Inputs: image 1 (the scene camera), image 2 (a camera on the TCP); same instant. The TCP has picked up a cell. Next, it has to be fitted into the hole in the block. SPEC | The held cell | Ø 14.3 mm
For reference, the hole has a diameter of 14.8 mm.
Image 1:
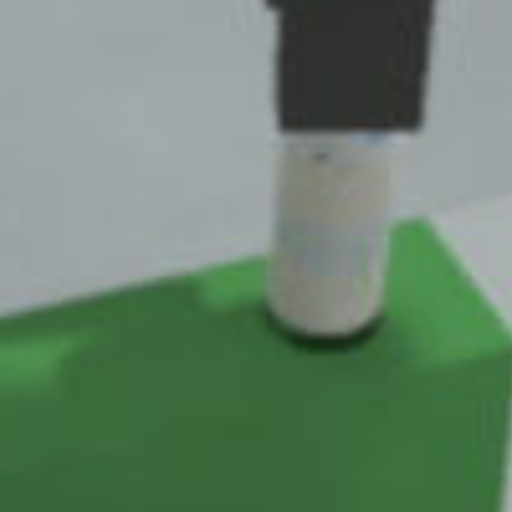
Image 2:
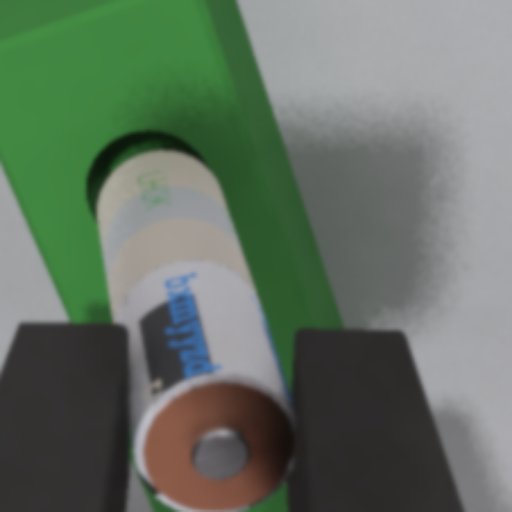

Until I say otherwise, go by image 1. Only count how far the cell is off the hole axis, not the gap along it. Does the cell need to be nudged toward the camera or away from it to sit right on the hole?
Away from it
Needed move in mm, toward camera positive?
-1 mm
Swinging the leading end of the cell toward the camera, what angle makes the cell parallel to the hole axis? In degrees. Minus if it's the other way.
8
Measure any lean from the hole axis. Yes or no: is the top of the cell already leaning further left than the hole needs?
no
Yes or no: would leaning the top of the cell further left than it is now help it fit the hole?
yes
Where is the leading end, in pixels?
[323, 293]
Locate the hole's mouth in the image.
[321, 317]
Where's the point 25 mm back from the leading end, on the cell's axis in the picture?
[339, 144]
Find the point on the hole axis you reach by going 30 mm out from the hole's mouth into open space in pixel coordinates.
[335, 117]
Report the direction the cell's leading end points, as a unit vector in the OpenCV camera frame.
[-0.04, 0.59, 0.81]
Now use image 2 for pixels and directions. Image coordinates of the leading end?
[160, 210]
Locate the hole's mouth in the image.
[149, 191]
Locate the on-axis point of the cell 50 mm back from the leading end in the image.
[219, 449]
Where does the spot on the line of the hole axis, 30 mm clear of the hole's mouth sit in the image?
[135, 315]
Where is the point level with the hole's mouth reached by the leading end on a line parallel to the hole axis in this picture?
[162, 192]
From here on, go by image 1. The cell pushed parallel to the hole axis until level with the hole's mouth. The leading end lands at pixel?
[321, 324]
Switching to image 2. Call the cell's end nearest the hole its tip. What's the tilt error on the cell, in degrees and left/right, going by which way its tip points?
8° left
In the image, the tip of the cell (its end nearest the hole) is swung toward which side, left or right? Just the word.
left
